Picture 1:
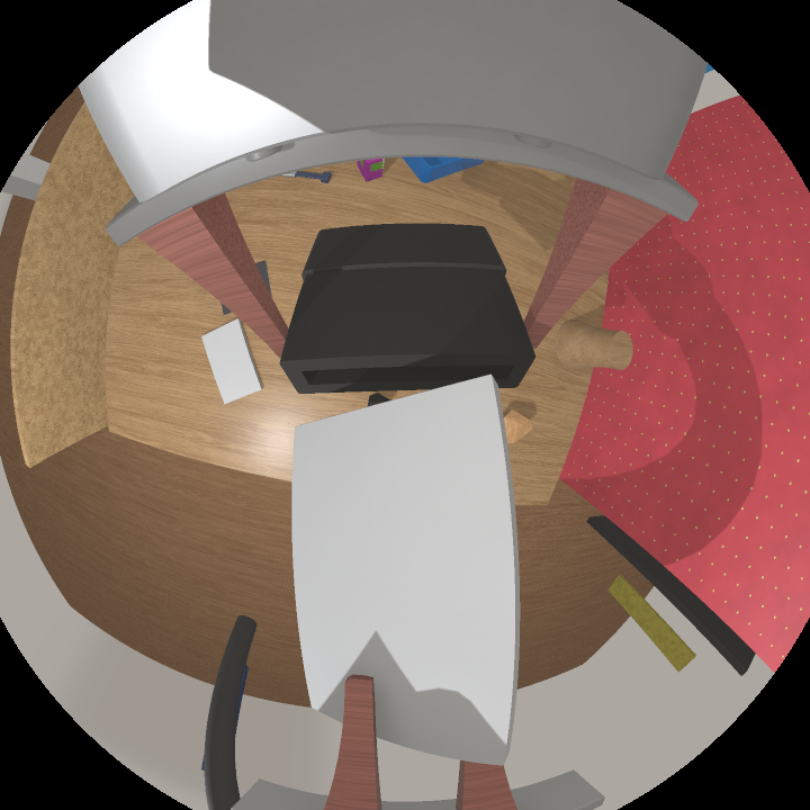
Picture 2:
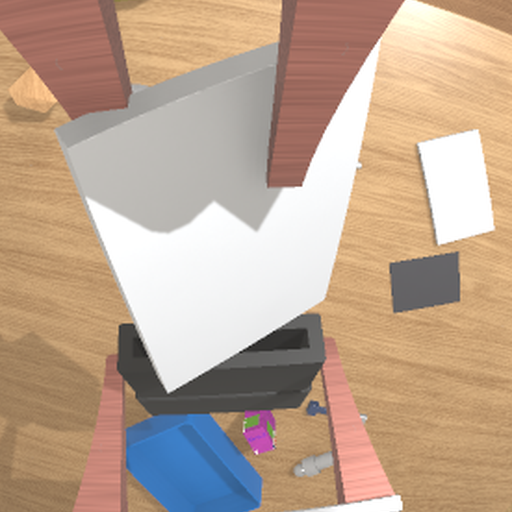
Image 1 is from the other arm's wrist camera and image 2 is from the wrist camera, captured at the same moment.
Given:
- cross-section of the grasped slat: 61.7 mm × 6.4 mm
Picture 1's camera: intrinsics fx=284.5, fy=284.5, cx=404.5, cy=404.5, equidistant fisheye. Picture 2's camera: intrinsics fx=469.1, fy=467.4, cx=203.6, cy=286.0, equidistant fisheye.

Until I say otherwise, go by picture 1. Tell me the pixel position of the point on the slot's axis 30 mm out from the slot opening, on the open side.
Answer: [412, 475]
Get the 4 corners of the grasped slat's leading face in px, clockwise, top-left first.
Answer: [294, 426], [491, 373], [497, 384], [309, 430]
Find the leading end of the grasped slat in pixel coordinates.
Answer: [379, 408]
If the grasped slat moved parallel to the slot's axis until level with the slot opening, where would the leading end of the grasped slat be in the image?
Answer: [379, 369]
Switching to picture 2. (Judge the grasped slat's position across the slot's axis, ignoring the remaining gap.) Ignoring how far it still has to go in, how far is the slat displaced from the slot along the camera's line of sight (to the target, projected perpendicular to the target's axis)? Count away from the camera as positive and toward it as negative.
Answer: -3 mm
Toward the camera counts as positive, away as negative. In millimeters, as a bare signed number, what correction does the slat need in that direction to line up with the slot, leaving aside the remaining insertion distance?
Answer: -3
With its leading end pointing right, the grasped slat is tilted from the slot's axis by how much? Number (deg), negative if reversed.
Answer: 1
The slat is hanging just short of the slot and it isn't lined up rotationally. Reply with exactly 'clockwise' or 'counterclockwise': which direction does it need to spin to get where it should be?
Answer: clockwise
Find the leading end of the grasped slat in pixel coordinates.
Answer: [245, 337]
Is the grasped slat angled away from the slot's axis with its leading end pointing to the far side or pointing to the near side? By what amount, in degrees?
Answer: Near side, 6°
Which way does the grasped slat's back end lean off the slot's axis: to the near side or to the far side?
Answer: Far side
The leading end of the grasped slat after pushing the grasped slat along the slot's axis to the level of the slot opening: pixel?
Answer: [244, 350]
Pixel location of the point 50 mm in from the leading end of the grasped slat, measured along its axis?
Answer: [244, 244]
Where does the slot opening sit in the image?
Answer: [220, 343]
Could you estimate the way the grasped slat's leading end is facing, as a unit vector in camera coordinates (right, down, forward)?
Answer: [0.08, 0.54, 0.84]
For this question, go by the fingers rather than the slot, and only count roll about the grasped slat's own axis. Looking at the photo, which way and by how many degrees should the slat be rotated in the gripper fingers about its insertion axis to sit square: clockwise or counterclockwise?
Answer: clockwise, 29°
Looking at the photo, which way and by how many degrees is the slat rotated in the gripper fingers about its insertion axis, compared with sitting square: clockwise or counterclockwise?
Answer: counterclockwise, 29°
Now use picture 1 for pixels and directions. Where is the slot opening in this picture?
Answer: [408, 374]
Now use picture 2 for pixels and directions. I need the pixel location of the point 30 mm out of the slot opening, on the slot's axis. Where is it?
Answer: [217, 309]
